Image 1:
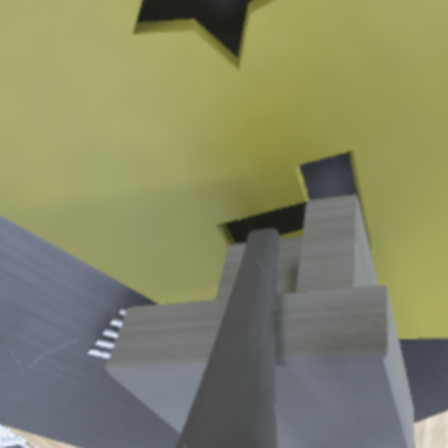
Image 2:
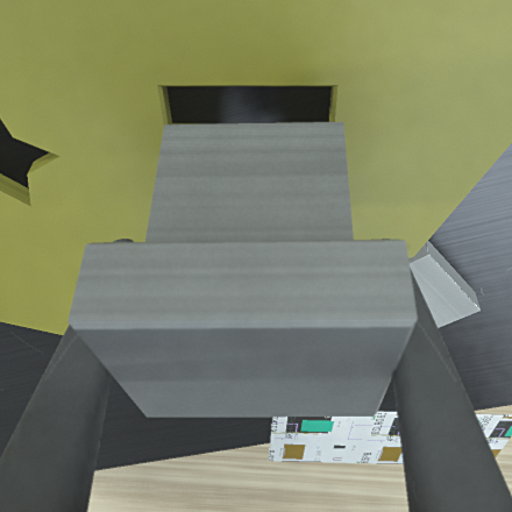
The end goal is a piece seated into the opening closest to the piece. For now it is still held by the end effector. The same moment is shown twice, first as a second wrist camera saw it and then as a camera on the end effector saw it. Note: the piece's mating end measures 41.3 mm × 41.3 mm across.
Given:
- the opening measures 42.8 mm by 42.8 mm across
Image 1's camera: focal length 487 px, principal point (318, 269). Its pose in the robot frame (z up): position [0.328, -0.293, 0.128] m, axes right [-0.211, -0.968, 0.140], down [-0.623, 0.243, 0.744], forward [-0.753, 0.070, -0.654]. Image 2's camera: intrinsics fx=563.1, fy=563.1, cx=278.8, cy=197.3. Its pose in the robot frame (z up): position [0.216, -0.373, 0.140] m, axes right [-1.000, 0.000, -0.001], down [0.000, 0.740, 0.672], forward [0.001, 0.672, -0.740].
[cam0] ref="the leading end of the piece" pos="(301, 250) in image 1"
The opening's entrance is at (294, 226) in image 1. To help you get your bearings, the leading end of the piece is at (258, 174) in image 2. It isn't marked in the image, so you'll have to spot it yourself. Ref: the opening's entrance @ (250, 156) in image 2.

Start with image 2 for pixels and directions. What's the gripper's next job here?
Tilt the piece's rear end 12° to the near side, pivoting on its leading end. Move the piece 2.4 mm left and 0.8 mm to the far side. Then push it straight in.

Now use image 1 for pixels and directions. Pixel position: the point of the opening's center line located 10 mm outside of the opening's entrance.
(298, 249)

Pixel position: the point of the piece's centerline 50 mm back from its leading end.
(282, 409)

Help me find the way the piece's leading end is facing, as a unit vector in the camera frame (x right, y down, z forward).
[0.07, -0.78, 0.63]

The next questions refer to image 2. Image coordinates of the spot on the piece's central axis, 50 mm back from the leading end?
(252, 362)

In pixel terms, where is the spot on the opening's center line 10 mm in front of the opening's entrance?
(249, 180)

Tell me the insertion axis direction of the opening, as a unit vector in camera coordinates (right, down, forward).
[0.00, -0.67, 0.74]

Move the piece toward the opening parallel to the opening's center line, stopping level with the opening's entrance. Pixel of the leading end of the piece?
(259, 154)

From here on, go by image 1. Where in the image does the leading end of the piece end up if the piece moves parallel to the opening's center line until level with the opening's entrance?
(298, 231)
